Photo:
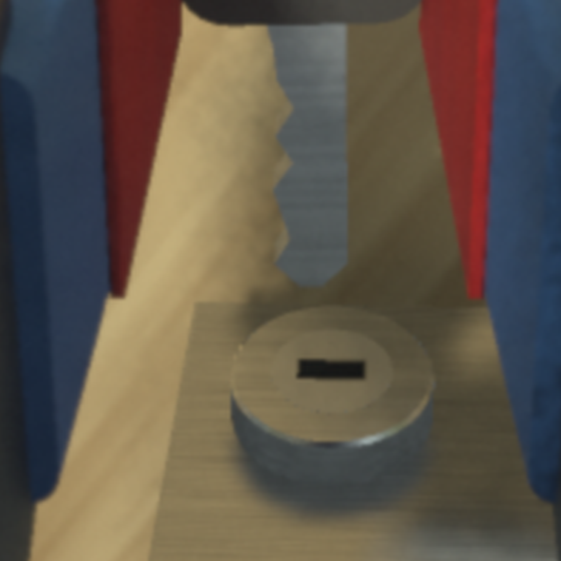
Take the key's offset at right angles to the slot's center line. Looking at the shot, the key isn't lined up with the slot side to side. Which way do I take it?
Right
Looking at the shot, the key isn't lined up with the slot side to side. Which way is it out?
Left
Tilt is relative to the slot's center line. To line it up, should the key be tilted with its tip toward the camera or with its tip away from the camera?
Tilt it 8° with its tip toward the camera.
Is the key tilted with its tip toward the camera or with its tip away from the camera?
It's tilted 8° with its tip away from the camera.
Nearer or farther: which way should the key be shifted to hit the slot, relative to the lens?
Farther
